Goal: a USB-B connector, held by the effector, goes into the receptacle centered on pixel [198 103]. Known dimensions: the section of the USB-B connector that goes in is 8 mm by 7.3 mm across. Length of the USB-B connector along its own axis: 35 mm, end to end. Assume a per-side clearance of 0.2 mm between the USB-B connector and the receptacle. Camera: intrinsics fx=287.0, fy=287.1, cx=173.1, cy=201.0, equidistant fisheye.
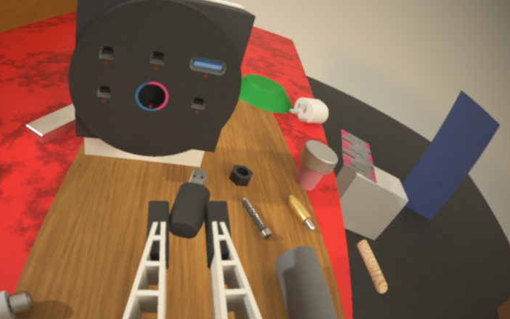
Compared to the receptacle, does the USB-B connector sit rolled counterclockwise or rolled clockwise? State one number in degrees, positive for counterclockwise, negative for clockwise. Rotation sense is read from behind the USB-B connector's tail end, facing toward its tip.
+10
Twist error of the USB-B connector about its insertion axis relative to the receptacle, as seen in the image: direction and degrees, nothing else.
counterclockwise 10°
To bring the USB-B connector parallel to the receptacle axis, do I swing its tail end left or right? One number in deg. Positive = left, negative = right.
-16
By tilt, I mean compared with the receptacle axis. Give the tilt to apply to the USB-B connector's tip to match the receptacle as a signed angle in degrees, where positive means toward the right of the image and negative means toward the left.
-16°
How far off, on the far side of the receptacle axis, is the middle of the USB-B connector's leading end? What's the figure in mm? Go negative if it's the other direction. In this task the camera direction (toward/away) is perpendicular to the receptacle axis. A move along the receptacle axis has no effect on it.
+8.1
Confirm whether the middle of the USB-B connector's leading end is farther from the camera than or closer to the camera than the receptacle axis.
farther
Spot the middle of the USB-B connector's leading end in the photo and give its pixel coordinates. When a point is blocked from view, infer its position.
(200, 175)
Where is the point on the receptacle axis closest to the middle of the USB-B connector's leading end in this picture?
(210, 159)
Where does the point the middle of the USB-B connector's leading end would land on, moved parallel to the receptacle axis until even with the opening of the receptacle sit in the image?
(191, 115)
